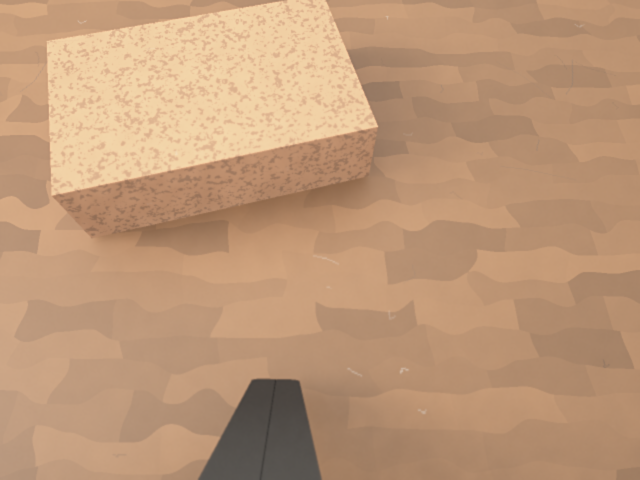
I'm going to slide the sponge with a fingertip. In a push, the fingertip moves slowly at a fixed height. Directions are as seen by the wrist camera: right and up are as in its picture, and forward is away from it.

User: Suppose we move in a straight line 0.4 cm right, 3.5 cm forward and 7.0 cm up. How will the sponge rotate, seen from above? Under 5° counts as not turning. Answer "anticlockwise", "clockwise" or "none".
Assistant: anticlockwise

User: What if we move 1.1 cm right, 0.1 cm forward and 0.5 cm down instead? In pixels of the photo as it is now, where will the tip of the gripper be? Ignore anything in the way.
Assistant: (316, 400)
